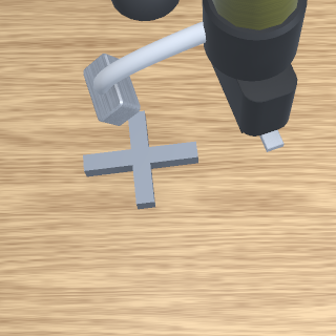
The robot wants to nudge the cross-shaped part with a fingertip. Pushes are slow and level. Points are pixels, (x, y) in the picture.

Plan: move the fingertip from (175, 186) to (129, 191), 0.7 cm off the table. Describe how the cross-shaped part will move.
It slides, and turns clockwise by about 25° (seen from above).
